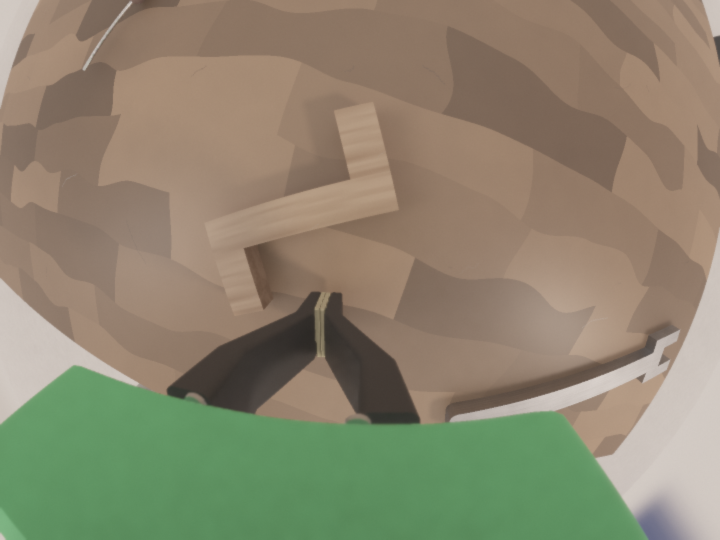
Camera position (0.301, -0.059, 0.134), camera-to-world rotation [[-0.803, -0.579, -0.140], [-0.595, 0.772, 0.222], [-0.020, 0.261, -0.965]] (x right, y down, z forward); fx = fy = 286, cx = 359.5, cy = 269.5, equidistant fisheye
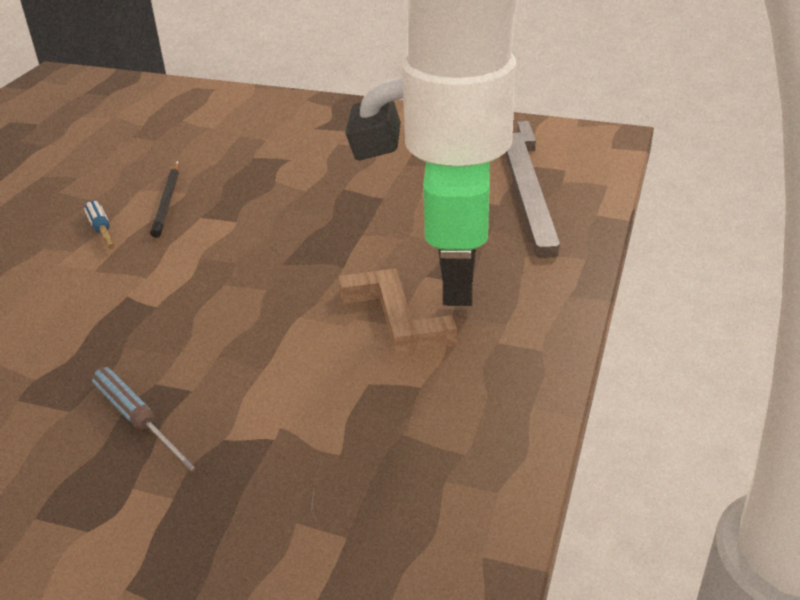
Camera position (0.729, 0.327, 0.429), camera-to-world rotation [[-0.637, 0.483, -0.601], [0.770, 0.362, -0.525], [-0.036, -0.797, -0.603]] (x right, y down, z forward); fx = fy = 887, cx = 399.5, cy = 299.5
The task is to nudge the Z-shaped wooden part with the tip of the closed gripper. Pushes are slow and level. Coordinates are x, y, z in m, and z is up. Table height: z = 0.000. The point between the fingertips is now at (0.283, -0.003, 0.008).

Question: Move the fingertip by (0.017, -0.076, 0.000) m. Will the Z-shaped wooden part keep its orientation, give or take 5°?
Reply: No

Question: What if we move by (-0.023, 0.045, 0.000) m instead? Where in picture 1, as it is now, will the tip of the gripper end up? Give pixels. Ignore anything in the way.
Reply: (316, 393)

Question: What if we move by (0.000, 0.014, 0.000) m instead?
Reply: (311, 333)
